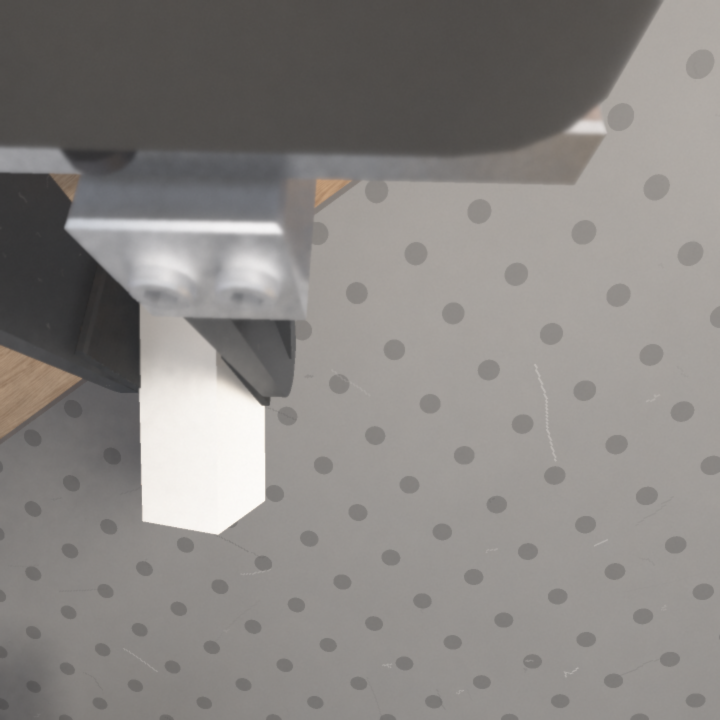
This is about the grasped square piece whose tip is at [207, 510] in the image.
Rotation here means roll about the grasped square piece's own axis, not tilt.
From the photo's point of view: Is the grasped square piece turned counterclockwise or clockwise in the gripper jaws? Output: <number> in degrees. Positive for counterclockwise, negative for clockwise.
-17
